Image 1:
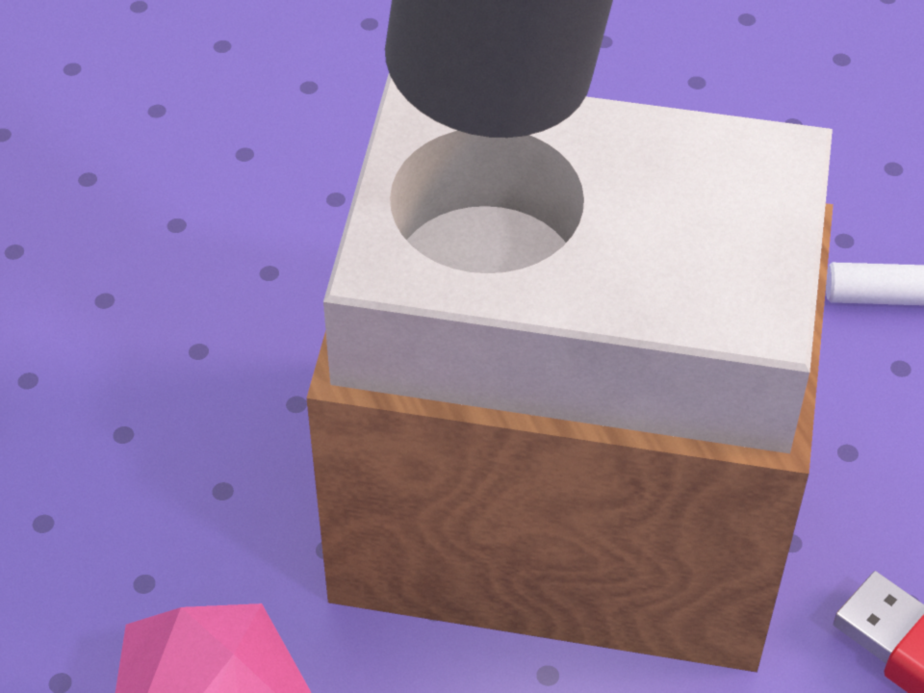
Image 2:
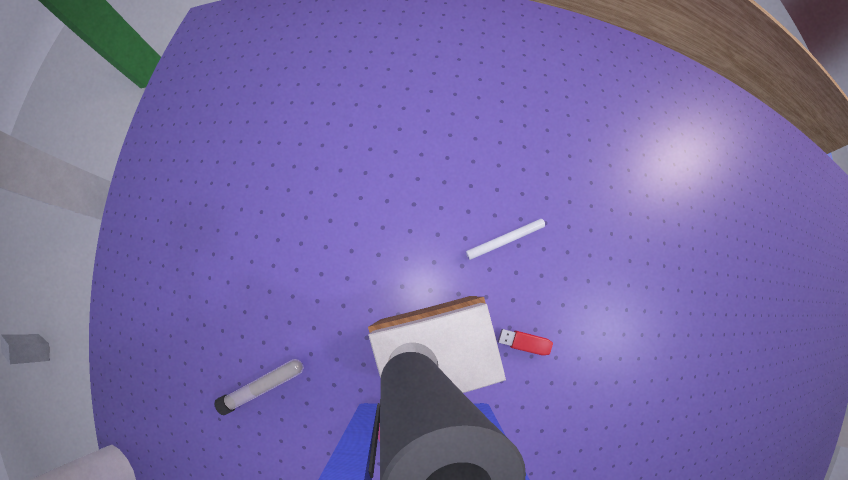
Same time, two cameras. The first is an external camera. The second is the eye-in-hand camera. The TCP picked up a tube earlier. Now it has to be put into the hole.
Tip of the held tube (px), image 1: (488, 59)
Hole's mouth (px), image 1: (487, 198)
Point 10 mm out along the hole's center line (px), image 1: (487, 153)
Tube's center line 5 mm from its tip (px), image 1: (494, 34)
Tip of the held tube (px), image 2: (410, 380)
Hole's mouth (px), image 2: (412, 367)
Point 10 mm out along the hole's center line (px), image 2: (412, 371)
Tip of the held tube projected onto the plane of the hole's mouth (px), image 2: (412, 367)
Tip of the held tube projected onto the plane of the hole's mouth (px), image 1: (486, 198)
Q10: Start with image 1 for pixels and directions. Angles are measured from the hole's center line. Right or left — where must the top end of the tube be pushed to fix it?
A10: It must be pushed to the left.
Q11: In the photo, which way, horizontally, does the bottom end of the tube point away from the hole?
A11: Left
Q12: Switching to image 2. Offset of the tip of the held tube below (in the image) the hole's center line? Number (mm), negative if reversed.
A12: 0.1
